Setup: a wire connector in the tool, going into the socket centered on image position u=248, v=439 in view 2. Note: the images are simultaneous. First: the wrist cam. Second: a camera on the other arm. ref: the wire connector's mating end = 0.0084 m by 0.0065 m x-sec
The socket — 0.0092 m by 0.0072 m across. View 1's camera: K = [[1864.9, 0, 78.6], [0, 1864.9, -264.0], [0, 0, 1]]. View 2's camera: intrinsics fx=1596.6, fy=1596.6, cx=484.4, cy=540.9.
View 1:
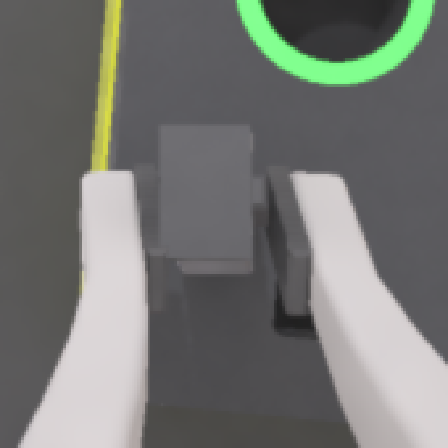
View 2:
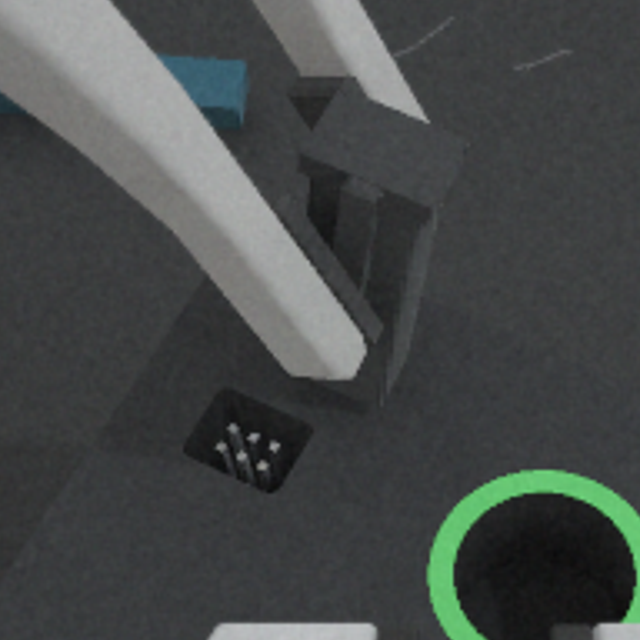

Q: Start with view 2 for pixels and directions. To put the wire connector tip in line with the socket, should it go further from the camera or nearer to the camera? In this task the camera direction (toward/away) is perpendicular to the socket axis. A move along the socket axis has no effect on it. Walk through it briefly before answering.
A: Tip at (348, 363), socket at (248, 439)
Gap along the axis ≈ 1.5 mm
Pushed straight in, it lands at (349, 372)
Its miss has a component of 46.3 px further from the camera
Scale that way ≈ 10.39 px/mm
Offset = 46.3 / 10.39 = 4.5 mm
Answer: Nearer

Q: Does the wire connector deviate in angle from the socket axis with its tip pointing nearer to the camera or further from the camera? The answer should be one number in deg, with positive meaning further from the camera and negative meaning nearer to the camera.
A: -2

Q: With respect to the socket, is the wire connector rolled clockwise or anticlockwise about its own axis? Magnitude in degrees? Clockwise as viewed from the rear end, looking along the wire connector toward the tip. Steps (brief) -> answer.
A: Across its tip, its midline runs from (302, 343) to (394, 382)
Matched to the socket, that would run from (304, 340) to (392, 385)
So it's rolled about 5° anticlockwise
Answer: 5 deg anticlockwise

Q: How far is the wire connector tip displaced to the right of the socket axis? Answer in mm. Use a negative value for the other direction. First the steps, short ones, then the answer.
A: Tip at (348, 363), socket at (248, 439)
Gap along the axis ≈ 1.5 mm
Pushed straight in, it lands at (349, 372)
Its miss has a component of 113.3 px to the right
Scale that way ≈ 11.93 px/mm
Offset = 113.3 / 11.93 = 9.5 mm
Answer: +9.5

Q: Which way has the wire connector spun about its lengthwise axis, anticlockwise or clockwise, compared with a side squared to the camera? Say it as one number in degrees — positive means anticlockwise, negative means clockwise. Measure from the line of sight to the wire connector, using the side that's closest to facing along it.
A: -16

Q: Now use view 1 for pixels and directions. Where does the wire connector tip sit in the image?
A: (216, 225)

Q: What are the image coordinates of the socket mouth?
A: (315, 286)

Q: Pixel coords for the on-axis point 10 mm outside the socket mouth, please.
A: (333, 294)

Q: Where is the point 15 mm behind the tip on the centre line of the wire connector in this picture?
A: (210, 207)

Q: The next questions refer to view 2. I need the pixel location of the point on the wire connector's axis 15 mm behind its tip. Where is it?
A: (367, 252)

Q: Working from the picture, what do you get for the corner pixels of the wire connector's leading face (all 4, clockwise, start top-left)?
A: (318, 315), (409, 354), (379, 411), (286, 372)

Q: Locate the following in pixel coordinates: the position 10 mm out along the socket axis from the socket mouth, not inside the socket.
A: (231, 379)

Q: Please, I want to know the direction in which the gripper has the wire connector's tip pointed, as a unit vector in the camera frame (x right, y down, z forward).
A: [-0.17, 0.47, 0.87]

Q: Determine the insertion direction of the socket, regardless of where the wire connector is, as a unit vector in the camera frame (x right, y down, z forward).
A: [0.00, 0.41, 0.91]

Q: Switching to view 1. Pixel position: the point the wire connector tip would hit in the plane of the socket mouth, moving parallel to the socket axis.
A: (214, 225)

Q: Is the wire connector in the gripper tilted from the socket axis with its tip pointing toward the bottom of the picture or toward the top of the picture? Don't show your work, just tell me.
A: Down

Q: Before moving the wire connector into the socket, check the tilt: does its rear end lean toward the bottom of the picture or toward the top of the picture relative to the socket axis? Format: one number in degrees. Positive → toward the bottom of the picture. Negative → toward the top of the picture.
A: -7

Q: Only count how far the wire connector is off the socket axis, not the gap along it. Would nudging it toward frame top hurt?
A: Yes

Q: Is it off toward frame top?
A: Yes
